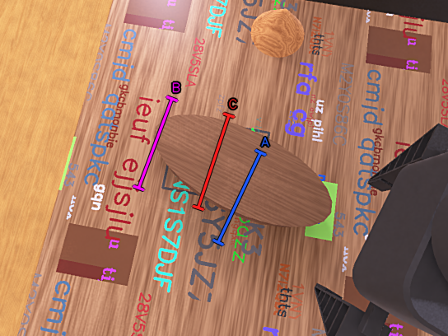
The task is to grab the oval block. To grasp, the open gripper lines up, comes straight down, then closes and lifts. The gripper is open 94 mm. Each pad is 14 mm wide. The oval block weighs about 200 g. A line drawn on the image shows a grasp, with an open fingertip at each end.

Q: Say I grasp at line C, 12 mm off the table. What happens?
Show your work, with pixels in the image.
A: Open fingertips: [198, 207] and [228, 115]
Way in: clear.
The fingers overlap it by 24 mm from their tips.
Width at the pads: 69 mm
Once gripped, the pads press on it about 5° from head-on.
Weight: about 200 g
Center of mass: [239, 172], 26 mm horizontally from the middle of where it's gripped
The pads can hold that.
Answer: It's held firmly, and lifts cleanly.
